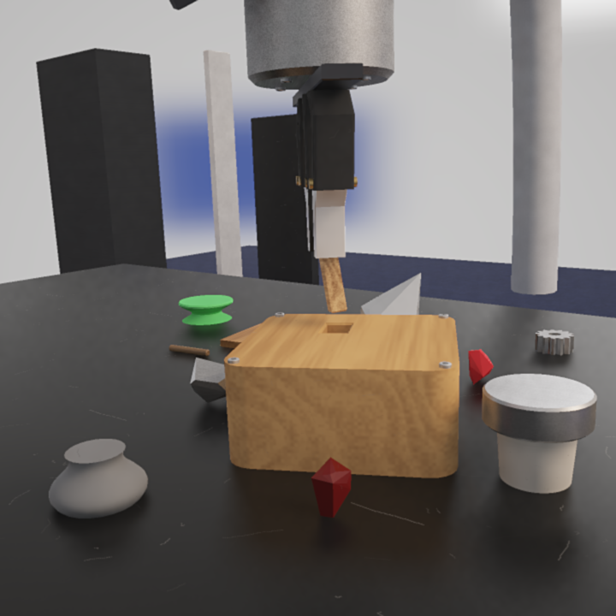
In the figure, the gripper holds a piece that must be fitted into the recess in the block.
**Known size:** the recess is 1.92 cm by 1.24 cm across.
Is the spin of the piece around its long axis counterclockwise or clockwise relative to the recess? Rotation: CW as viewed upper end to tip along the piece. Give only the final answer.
Counterclockwise
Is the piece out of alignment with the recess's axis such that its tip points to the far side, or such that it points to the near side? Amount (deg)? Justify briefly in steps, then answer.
If it were straight, the piece would be seen about 77° from end-on
It's seen about 86° from end-on
Its upper end leans 86 - 77 = 9° to the far side, so its tip points to the near side
Final answer: 9° to the near side
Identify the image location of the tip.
(337, 311)
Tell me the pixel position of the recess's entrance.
(336, 327)
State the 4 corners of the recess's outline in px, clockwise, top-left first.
(326, 322), (351, 323), (346, 332), (320, 332)
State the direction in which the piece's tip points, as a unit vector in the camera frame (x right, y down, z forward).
[0.17, 0.98, 0.06]
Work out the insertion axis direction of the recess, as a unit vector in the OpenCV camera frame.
[0.03, 0.98, 0.21]
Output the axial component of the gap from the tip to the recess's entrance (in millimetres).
6.7
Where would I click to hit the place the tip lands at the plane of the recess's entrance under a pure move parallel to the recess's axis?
(338, 324)
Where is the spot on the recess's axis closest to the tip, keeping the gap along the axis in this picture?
(336, 314)
